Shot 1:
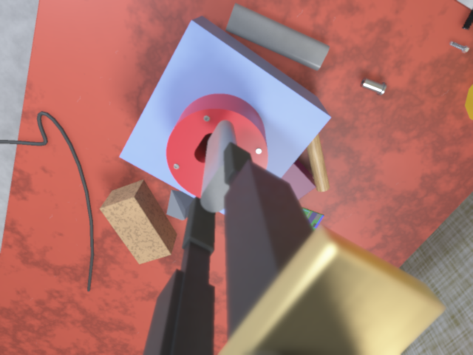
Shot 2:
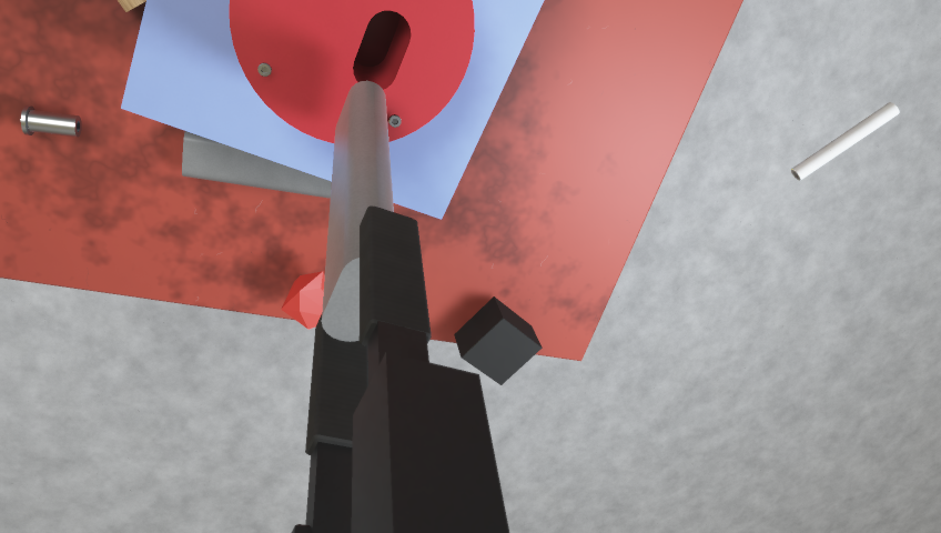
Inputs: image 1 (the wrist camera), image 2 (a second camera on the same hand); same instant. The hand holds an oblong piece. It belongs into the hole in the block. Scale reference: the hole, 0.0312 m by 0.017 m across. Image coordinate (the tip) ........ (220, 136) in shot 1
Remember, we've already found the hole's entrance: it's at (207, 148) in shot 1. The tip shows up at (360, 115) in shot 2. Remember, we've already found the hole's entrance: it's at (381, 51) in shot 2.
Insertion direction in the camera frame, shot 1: [0.03, -0.48, 0.88]
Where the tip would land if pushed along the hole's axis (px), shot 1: (222, 129)
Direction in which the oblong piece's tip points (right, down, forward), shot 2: [-0.13, -0.60, 0.79]

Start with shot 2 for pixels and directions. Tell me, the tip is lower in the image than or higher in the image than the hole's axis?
Lower
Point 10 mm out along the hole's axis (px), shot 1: (206, 153)
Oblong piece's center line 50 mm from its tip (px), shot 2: (360, 182)
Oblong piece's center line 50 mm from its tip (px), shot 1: (221, 154)
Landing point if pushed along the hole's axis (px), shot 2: (358, 104)

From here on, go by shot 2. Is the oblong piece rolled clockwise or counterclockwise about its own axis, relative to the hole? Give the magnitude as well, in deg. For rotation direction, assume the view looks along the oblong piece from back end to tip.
Counterclockwise, 1°
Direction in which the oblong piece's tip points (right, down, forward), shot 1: [-0.05, -0.36, 0.93]

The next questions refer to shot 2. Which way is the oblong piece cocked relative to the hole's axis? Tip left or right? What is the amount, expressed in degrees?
Right, 3°

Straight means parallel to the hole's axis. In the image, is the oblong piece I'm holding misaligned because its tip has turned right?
Yes

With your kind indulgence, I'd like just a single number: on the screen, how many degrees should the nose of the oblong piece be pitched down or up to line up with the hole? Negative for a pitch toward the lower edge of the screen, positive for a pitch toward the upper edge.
-8°

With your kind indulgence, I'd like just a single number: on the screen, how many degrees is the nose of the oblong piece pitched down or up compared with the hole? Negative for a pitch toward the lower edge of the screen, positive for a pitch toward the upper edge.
+8°
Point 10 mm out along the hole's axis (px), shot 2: (383, 57)
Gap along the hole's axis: 16.4 mm
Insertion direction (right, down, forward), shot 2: [-0.19, -0.48, 0.86]

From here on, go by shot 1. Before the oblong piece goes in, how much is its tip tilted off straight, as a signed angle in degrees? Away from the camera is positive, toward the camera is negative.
+8°

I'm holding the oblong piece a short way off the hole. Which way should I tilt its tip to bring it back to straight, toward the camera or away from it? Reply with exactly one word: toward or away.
toward

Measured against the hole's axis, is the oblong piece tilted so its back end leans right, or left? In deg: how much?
Right, 2°

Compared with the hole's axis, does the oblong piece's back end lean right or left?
Right
